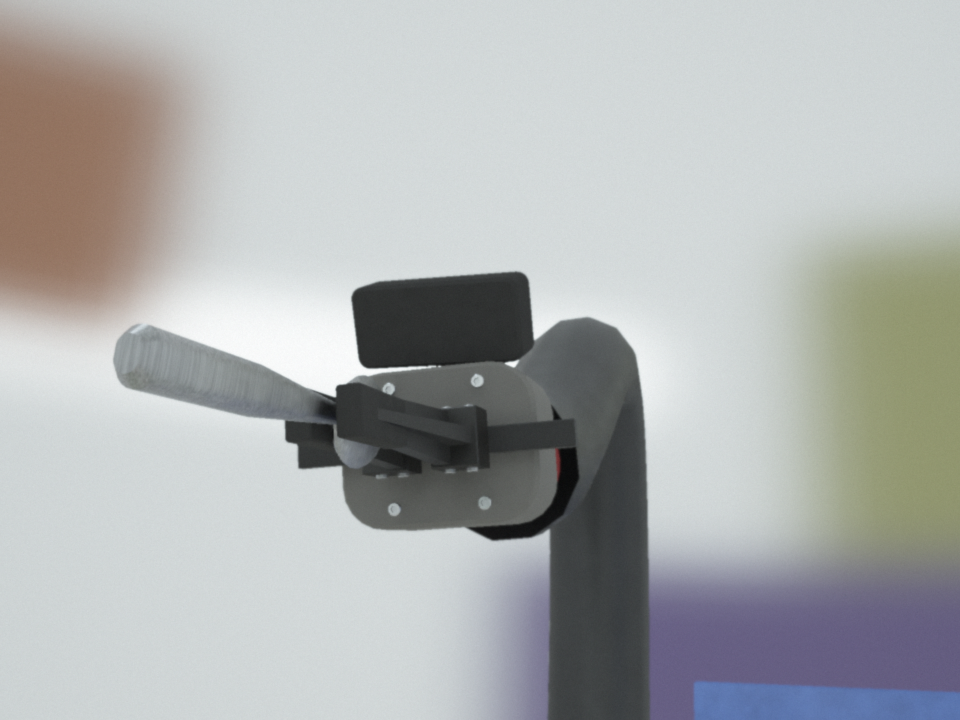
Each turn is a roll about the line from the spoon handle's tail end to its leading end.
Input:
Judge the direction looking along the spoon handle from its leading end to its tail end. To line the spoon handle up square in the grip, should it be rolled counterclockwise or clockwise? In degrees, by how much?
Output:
12° counterclockwise
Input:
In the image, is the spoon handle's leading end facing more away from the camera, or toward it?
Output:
toward
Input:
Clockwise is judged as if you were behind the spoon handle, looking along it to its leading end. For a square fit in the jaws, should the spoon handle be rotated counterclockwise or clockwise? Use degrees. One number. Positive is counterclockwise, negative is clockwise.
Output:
-12
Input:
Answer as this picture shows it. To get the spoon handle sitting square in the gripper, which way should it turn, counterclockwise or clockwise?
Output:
counterclockwise
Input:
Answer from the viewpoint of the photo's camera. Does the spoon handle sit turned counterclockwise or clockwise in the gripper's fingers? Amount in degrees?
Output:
12° clockwise
